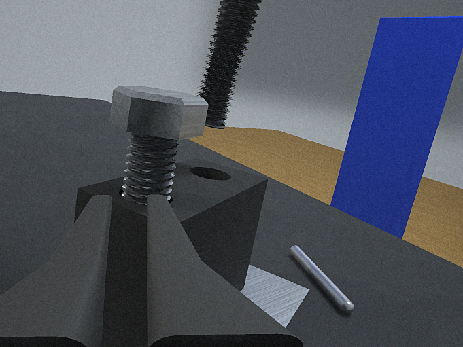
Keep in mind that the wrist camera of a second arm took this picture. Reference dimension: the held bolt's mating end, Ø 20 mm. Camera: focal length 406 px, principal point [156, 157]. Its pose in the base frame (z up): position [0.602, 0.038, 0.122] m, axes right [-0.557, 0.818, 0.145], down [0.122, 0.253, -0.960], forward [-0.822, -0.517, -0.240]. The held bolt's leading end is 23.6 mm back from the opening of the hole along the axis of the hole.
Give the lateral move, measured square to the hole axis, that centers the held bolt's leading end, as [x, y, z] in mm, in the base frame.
[4.6, 9.0, 0.0]
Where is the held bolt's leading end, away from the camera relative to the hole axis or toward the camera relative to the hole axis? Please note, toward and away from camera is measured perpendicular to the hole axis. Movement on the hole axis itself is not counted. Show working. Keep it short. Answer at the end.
Tip at [206, 124], hole at [210, 173]
Gap along the axis ≈ 23.6 mm
Pushed straight in, it lands at [199, 167]
Its miss has a component of 3.8 px away from the camera
Scale that way ≈ 0.48 px/mm
Offset = 3.8 / 0.48 = 7.9 mm
Answer: away
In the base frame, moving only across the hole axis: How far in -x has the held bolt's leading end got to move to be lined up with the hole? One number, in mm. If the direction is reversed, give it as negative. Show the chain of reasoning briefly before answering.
Move right ≈ 6.3 mm, along [-0.42, 0.91, 0.00]
Move away from the camera ≈ -8.0 mm, along [-0.91, -0.42, 0.00]
x: 6.3 × -0.42 + -8.0 × -0.91 = 4.6 mm
Answer: -4.6
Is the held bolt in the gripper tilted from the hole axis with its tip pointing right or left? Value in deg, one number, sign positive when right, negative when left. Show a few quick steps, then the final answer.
Tip at [206, 124]
50 mm back along its center line: [234, 25]
If it were straight, that would be at [224, 23]
The difference has a component of 9.6 px right
At about 2.06 px/mm, that's 9.6 / 2.06 = 4.7 mm
Its upper end leans asin(4.7 / 50) = 5° that way, so its tip points left
Answer: -5
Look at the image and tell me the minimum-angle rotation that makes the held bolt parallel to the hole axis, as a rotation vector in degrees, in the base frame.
[4, 3, 0]
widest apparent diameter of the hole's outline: 42 px
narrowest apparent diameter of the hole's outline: 11 px
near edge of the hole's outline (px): [209, 179]
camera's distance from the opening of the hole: 20.9 cm
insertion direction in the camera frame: [-0.14, 0.96, 0.24]
